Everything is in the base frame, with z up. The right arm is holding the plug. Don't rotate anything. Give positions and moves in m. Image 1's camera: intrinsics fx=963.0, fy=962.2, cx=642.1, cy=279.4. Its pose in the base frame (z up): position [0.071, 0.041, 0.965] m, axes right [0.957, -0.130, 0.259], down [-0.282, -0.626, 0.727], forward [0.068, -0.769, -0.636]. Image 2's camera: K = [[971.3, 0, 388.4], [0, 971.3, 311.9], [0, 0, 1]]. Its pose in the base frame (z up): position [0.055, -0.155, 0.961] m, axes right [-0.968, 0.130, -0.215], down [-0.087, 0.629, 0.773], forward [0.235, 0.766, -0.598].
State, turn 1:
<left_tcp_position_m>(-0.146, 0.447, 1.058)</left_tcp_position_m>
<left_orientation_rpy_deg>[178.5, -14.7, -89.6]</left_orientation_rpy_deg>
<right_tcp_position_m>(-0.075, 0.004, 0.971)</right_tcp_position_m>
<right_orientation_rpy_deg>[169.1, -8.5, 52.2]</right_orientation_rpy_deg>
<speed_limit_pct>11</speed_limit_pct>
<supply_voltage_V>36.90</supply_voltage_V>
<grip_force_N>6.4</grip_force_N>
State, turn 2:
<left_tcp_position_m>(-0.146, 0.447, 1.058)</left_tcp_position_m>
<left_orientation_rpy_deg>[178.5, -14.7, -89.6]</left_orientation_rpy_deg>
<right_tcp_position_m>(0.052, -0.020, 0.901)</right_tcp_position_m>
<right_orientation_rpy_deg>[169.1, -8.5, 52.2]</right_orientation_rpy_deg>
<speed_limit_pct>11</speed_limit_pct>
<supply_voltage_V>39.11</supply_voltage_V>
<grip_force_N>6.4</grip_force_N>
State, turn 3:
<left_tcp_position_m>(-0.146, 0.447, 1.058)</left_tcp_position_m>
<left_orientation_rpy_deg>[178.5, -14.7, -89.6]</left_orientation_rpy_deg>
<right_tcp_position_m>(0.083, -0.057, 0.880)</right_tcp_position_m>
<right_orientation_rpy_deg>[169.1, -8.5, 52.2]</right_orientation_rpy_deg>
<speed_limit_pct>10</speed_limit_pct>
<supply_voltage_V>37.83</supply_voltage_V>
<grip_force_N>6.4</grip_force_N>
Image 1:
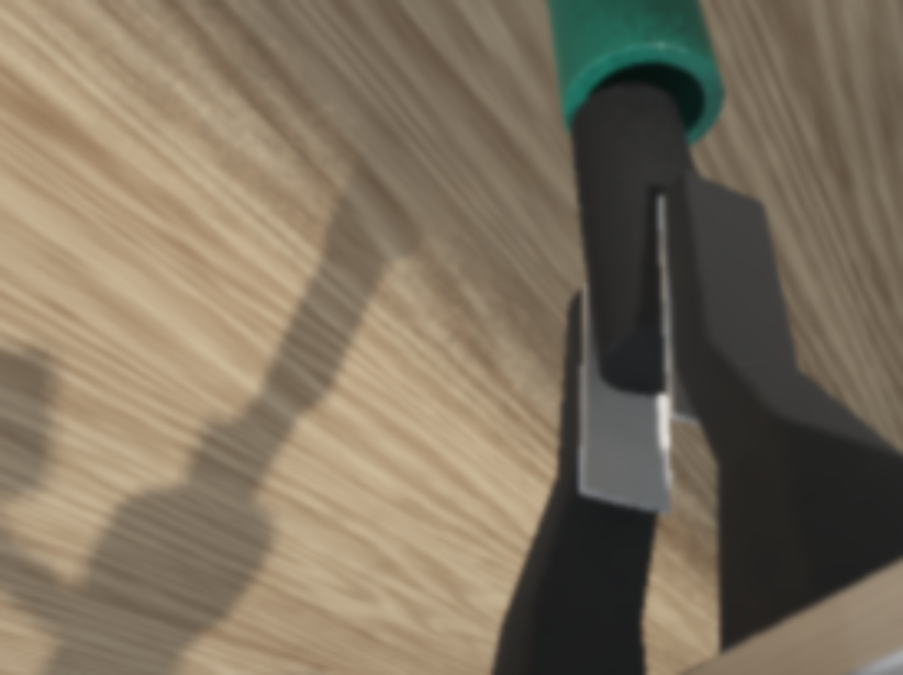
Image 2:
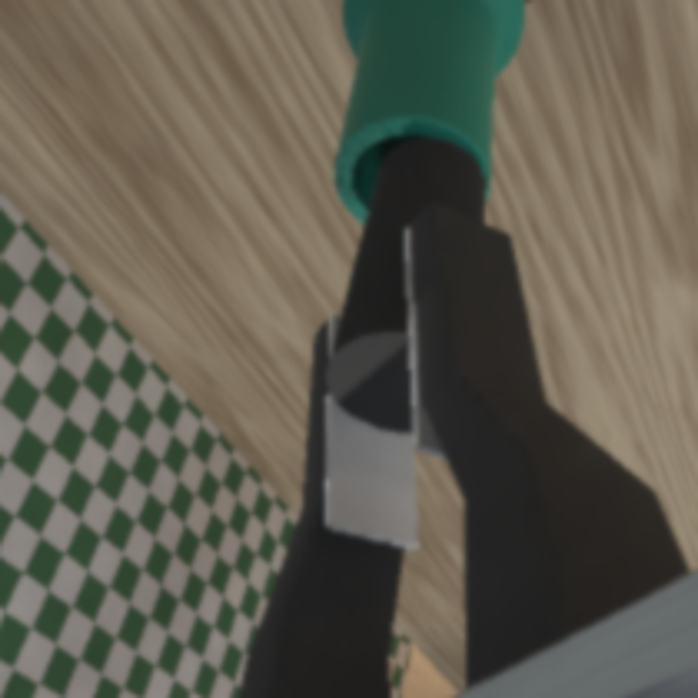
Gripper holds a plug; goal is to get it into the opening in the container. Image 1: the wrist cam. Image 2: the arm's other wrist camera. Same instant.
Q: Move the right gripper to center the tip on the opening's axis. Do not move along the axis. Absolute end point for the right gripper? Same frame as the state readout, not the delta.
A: (0.086, -0.056, 0.881)
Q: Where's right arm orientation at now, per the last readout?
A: [169.1, -8.5, 52.2]
